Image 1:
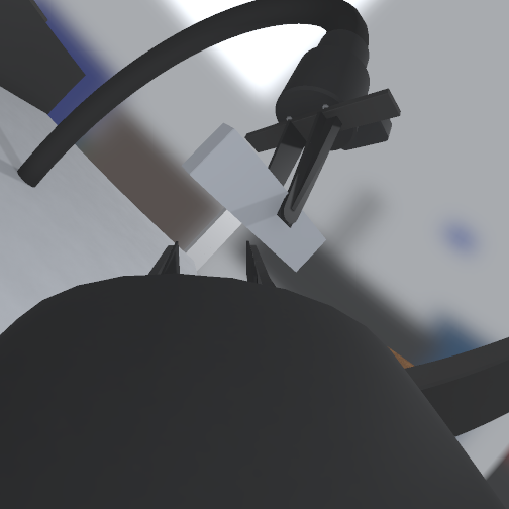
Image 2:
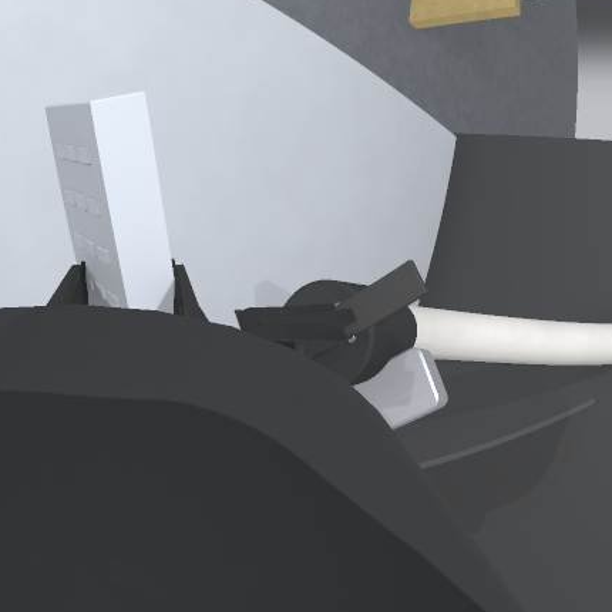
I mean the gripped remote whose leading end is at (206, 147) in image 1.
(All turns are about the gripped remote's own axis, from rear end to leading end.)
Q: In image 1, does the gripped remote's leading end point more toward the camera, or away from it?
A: Toward
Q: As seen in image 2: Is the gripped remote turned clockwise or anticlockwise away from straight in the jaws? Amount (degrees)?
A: Anticlockwise, 30°
